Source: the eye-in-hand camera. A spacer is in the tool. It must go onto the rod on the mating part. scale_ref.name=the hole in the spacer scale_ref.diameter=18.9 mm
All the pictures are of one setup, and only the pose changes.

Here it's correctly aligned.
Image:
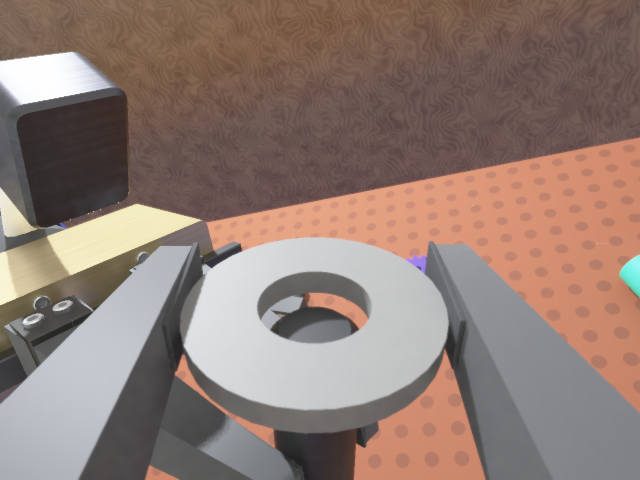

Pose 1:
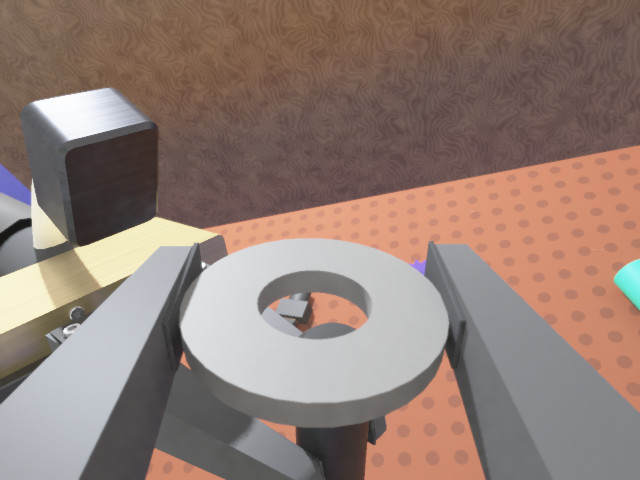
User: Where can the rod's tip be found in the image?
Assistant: (333, 342)
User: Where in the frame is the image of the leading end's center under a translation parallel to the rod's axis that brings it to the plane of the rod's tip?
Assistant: (314, 378)
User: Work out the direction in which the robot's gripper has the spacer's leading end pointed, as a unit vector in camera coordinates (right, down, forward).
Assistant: [-0.04, 0.87, 0.48]
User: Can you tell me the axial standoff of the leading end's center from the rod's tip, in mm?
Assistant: 13 mm

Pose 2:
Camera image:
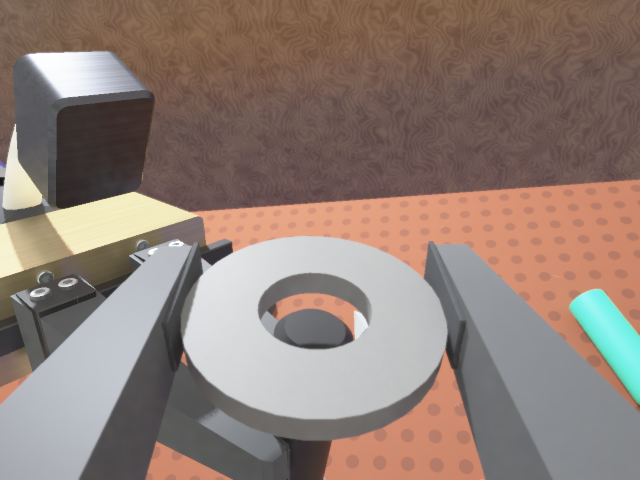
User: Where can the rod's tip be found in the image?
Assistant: (315, 328)
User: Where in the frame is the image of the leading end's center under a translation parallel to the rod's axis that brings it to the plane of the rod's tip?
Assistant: (307, 369)
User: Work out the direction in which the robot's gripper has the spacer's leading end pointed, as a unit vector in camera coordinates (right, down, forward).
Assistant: [-0.04, 0.83, 0.55]
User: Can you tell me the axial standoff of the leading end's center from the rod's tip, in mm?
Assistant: 10 mm

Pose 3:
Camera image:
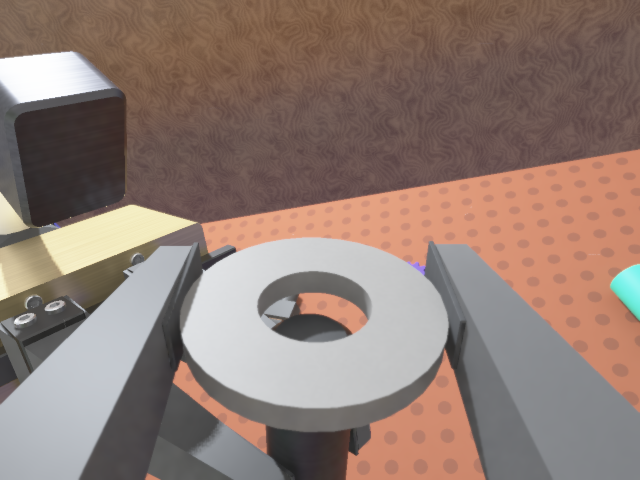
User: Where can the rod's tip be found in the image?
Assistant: (310, 336)
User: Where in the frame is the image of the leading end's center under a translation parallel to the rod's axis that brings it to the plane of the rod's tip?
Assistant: (314, 334)
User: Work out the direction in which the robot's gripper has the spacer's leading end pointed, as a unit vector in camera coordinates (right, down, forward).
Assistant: [-0.03, 0.86, 0.51]
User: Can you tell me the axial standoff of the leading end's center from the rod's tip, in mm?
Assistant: 2 mm

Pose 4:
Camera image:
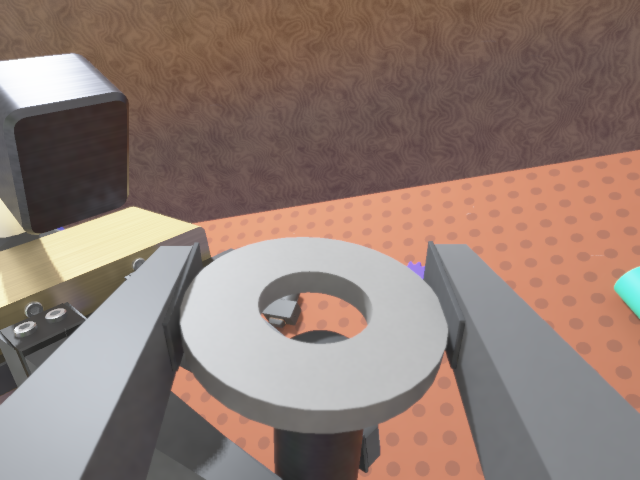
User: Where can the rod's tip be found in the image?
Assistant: (321, 354)
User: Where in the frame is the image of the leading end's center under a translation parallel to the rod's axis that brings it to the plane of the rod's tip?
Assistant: (313, 336)
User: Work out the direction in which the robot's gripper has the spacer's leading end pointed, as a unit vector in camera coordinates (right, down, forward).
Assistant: [-0.08, 0.86, 0.51]
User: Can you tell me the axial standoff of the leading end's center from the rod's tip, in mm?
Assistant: 2 mm

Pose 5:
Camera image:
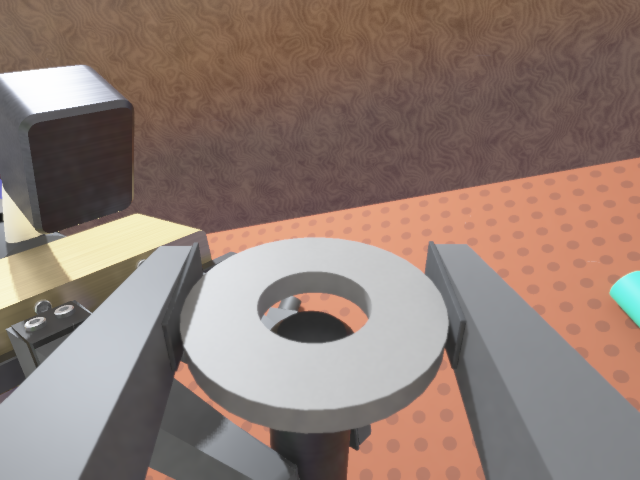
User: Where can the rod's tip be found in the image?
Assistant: (311, 331)
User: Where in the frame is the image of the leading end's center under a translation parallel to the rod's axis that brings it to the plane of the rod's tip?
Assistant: (314, 342)
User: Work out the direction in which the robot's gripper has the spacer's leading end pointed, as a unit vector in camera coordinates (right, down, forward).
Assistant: [0.00, 0.86, 0.51]
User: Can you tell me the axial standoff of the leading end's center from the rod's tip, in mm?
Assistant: 4 mm

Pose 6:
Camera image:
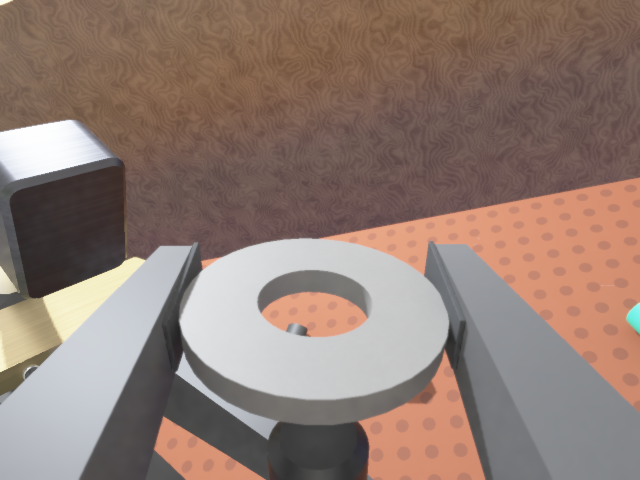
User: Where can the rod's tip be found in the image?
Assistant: (318, 435)
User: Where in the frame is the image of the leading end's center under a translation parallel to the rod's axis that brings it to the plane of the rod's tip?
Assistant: (314, 380)
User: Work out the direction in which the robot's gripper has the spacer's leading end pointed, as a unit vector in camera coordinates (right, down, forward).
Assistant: [-0.05, 0.88, 0.47]
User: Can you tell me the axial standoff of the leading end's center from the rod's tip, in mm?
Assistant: 13 mm

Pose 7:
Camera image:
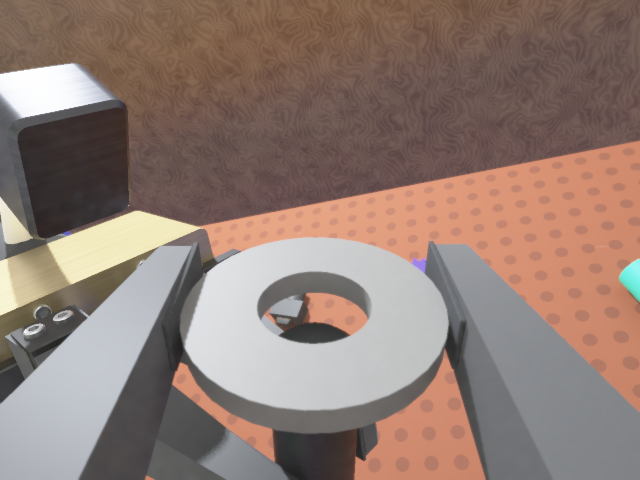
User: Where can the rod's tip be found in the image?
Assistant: (314, 345)
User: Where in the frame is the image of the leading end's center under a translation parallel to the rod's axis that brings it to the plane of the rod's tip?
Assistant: (314, 341)
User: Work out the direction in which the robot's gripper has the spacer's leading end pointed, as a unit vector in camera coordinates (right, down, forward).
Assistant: [0.00, 0.86, 0.51]
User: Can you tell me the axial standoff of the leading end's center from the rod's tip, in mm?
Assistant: 3 mm
